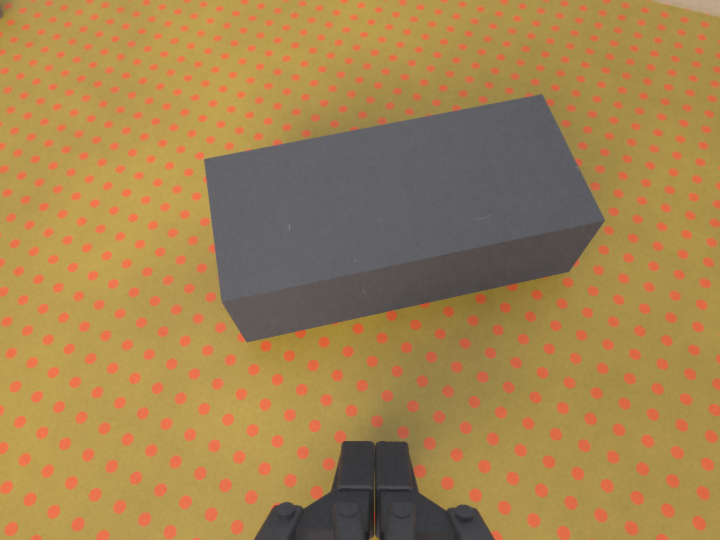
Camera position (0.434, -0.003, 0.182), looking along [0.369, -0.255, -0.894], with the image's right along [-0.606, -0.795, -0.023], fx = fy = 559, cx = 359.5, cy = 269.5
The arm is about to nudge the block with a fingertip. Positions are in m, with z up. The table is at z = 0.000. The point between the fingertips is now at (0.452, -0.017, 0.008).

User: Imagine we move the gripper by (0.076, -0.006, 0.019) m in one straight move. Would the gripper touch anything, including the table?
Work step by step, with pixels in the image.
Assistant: Path of the gripper's tip: (374, 464) to (242, 247)
Height above the table: 0.008 m to 0.027 m
After 0.047 m, a finger hits the block at (262, 306).
Answer: Yes
